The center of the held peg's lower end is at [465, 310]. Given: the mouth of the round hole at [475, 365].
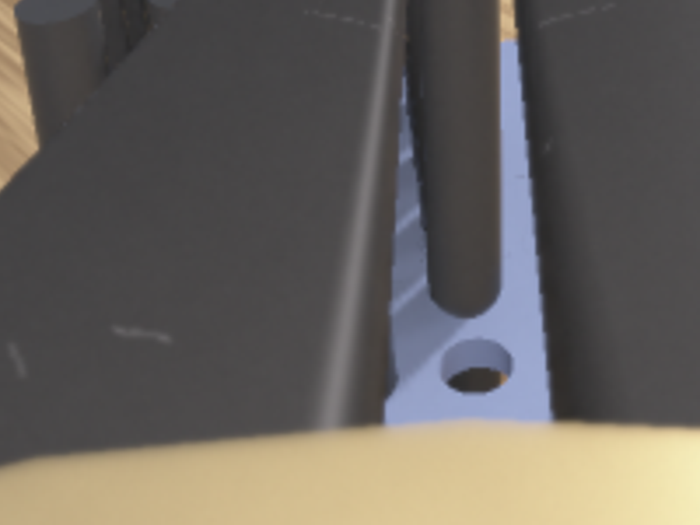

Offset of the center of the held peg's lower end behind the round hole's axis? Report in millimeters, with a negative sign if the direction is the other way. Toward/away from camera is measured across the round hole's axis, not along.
-3

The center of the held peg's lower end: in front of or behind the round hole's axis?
In front

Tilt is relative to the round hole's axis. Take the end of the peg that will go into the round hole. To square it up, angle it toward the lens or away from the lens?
Away from the lens

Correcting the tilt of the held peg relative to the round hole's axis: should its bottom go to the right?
Yes

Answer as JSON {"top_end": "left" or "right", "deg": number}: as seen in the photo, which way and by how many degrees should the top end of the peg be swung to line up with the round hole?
{"top_end": "left", "deg": 3}
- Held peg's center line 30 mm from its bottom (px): [461, 77]
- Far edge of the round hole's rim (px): [473, 338]
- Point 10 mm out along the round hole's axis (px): [470, 297]
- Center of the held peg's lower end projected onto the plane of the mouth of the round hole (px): [471, 387]
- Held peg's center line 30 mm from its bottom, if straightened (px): [448, 85]
